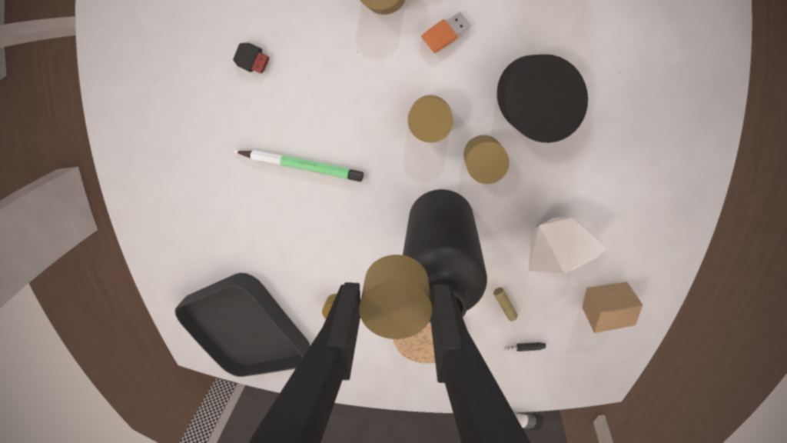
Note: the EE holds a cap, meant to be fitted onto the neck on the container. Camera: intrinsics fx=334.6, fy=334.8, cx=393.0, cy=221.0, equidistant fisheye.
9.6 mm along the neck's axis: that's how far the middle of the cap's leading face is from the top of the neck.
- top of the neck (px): (443, 308)
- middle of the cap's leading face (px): (396, 282)
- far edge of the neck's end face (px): (441, 325)
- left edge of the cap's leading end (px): (364, 281)
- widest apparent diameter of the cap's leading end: 64 px
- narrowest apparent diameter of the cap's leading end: 54 px
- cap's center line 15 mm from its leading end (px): (395, 301)
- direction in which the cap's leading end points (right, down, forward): [0.02, -0.35, 0.93]
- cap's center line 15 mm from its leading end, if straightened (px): (392, 303)
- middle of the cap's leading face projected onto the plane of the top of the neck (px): (398, 270)
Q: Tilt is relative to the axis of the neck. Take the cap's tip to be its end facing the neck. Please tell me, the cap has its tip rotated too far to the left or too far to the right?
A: Too far to the left.
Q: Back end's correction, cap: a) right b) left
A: b
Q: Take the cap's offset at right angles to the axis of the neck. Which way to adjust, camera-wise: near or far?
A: Far.
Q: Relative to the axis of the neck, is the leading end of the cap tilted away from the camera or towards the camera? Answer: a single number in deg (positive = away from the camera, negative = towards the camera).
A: +6.1
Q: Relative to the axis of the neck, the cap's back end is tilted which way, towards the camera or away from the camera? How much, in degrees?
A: 6.1 degrees towards
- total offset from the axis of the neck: 32.7 mm
